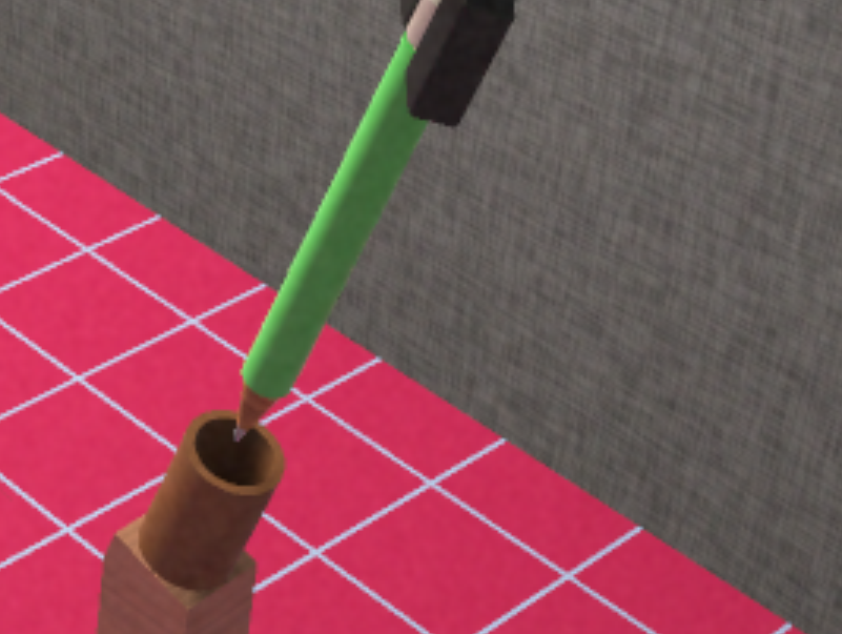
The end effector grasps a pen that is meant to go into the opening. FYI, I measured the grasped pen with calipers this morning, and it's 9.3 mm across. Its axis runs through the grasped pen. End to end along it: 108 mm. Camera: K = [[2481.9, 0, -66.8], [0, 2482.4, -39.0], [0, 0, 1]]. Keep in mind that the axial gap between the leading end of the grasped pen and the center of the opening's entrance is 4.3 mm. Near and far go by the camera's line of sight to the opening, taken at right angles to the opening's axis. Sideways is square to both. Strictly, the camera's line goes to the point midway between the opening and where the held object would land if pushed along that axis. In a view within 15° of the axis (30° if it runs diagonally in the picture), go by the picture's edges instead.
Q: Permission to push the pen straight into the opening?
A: Yes. It's lined up and straight, so guide it straight in.
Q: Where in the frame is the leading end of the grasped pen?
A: (236, 439)
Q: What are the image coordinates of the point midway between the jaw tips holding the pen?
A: (427, 55)
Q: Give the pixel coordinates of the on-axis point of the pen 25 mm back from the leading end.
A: (281, 348)
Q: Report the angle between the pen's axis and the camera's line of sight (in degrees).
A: 43°
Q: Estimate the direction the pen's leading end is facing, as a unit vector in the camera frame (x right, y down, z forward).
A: [-0.23, 0.74, 0.63]
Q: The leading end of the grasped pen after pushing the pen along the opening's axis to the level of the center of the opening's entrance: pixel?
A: (229, 454)
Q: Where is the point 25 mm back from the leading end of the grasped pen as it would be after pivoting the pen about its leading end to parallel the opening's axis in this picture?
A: (282, 348)
